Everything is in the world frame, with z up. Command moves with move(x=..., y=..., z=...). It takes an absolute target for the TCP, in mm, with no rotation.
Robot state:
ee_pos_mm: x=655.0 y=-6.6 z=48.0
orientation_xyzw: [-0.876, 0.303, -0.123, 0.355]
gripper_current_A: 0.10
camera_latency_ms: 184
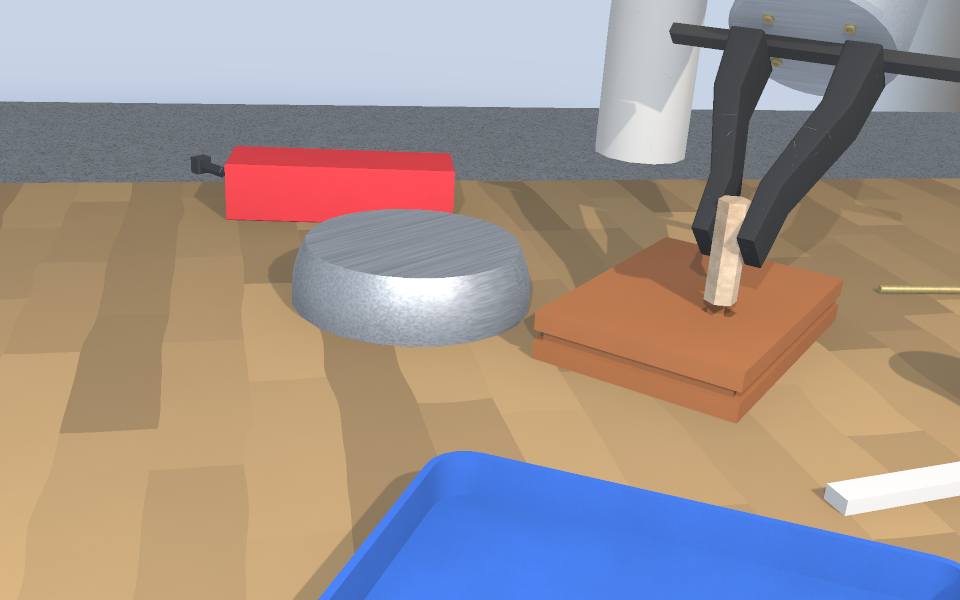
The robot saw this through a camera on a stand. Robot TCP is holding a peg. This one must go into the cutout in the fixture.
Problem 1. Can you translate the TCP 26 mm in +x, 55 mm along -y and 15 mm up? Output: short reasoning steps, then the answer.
Now at x=655.0 y=-6.6 z=48.0
Move by x=26.0 y=-55.0 z=15.0
x: 655.0 + 26.0 = 681.0
y: -6.6 - 55.0 = -61.6
z: 48.0 + 15.0 = 63.0
So: move(x=681.0, y=-61.6, z=63.0)
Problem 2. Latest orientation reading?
[-0.876, 0.303, -0.123, 0.355]
